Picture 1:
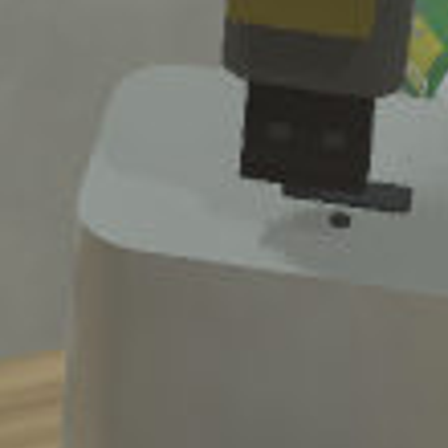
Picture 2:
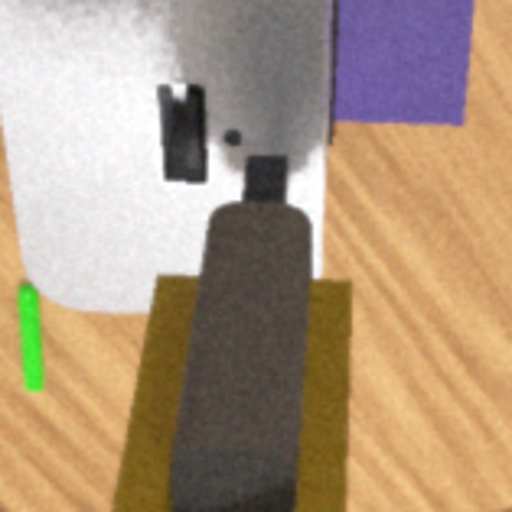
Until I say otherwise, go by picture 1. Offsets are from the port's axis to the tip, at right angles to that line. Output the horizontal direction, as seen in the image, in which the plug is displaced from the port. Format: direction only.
left
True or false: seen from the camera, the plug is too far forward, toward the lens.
True
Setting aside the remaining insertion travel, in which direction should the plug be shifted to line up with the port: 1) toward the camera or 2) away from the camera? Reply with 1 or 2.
2
